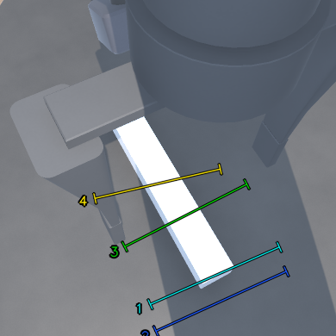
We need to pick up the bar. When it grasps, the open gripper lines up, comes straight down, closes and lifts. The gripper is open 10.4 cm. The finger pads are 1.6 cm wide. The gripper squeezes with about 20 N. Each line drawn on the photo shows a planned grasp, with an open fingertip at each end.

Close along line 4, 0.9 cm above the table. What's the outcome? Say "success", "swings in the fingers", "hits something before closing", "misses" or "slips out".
success
